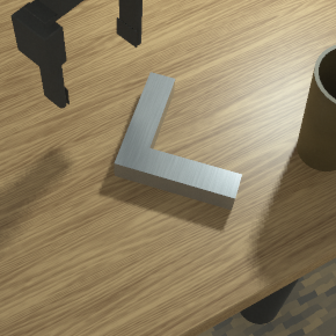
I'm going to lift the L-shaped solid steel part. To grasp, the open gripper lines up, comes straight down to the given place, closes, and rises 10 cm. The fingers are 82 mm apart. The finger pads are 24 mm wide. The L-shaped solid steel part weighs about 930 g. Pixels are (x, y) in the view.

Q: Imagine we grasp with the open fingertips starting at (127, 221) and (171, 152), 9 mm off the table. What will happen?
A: It's held firmly, and lifts cleanly.
